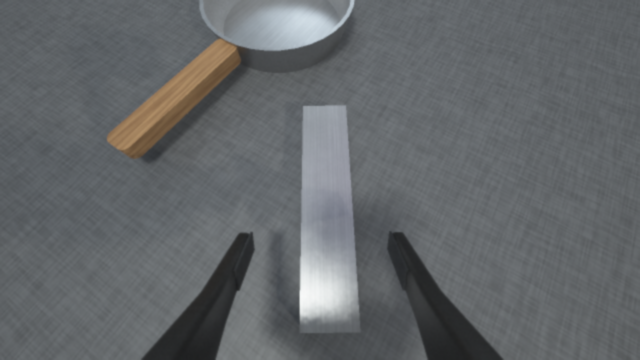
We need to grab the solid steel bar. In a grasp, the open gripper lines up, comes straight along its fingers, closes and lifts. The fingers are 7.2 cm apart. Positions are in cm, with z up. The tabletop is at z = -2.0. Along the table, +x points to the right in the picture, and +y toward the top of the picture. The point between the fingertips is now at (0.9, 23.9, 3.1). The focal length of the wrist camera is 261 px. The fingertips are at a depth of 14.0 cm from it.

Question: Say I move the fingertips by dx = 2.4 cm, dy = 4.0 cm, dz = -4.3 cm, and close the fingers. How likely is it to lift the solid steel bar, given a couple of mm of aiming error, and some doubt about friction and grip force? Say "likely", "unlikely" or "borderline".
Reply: borderline
